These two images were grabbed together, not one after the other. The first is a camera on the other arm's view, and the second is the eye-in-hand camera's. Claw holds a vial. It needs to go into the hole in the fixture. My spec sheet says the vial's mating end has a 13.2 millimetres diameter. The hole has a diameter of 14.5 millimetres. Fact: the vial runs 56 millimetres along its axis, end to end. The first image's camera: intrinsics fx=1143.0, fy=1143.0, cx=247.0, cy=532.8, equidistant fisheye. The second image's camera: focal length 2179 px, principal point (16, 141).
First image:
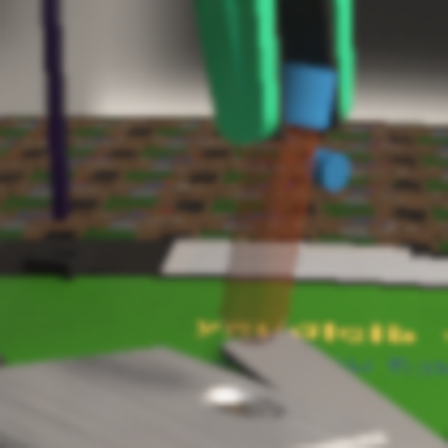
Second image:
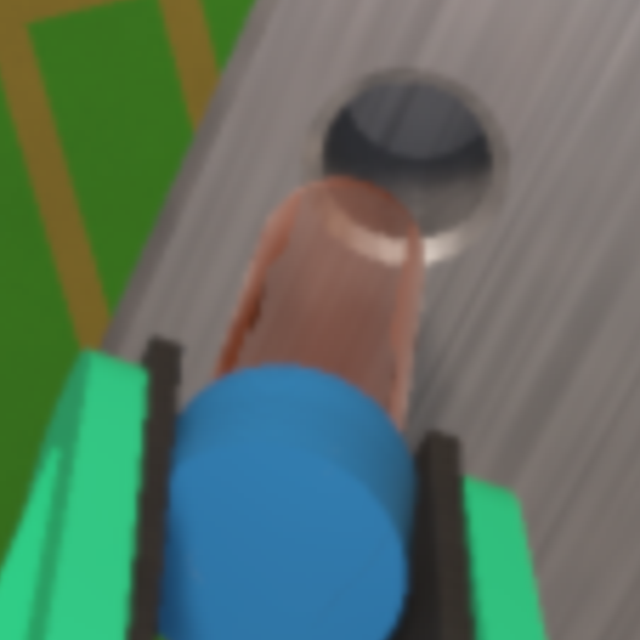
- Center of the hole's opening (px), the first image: (243, 403)
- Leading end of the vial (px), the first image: (248, 343)
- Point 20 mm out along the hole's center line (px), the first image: (260, 306)
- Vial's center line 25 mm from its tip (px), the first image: (269, 220)
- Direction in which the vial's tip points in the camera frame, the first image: [-0.16, 0.91, 0.38]
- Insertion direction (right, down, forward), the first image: [-0.16, 0.91, 0.38]
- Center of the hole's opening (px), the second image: (404, 167)
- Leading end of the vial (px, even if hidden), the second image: (347, 234)
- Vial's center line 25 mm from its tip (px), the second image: (317, 356)
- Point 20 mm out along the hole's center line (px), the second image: (389, 250)
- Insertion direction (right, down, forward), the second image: [0.22, -0.31, 0.93]
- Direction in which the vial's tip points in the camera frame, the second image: [0.22, -0.31, 0.93]
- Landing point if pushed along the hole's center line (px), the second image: (358, 188)
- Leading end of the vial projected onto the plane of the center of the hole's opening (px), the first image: (239, 397)

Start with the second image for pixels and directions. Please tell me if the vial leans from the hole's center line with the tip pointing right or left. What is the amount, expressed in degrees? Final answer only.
0 degrees

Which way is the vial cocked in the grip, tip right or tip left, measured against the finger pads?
Right

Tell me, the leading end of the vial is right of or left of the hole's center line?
Left

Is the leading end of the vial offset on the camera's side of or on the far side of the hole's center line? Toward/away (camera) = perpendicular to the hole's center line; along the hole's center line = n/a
Far side

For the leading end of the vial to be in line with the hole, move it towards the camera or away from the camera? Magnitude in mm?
2.7 mm towards
